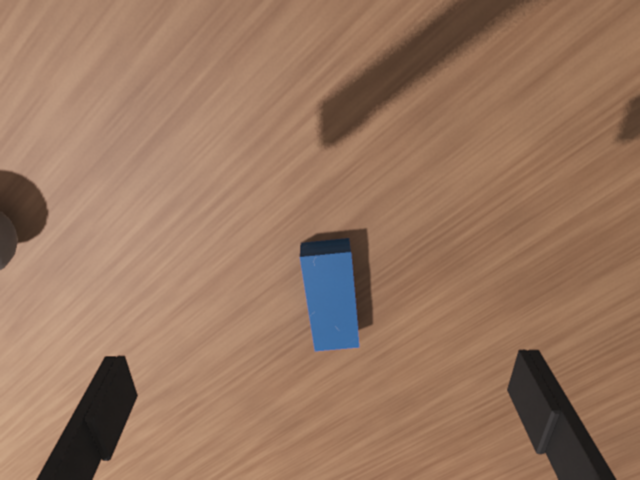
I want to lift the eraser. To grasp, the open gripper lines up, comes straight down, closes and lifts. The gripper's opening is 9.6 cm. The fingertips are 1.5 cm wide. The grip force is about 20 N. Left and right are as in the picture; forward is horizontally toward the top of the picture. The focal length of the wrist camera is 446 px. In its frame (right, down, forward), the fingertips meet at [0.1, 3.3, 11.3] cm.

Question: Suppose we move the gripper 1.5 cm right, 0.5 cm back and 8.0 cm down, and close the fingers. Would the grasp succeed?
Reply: No

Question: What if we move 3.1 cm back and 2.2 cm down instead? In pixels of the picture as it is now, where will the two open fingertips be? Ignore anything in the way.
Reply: [176, 389] and [465, 384]

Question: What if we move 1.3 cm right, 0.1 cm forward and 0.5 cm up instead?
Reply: [178, 386] and [573, 380]

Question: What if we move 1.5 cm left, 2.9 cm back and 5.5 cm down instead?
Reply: [160, 319] and [404, 315]

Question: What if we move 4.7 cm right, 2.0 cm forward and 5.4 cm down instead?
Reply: [316, 208] and [602, 204]

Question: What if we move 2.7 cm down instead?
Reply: [164, 307] and [478, 302]
